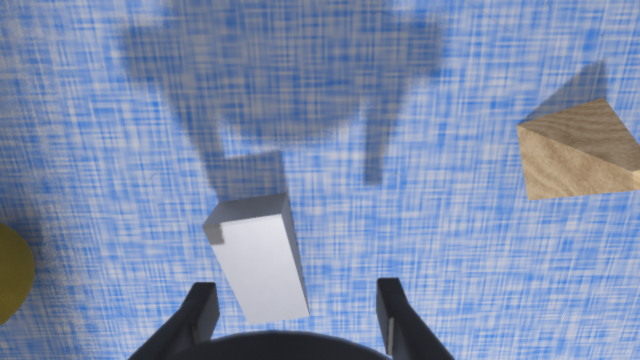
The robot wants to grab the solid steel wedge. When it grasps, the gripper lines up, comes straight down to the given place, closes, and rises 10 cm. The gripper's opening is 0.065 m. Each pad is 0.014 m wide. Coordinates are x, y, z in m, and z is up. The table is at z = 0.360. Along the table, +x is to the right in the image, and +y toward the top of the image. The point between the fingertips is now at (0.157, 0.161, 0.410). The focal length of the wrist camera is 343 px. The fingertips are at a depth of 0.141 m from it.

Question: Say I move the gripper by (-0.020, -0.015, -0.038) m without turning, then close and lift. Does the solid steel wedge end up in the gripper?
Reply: Yes.

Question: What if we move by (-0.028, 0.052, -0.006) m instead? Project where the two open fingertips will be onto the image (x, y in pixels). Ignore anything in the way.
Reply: (135, 174) and (306, 170)

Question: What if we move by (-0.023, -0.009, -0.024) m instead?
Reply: (185, 282) and (319, 279)

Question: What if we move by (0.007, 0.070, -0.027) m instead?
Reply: (237, 117) and (391, 114)

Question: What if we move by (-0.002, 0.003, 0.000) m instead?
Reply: (211, 293) and (370, 289)

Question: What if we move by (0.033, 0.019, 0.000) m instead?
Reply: (298, 257) and (462, 253)

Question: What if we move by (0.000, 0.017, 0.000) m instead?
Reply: (214, 263) and (378, 259)
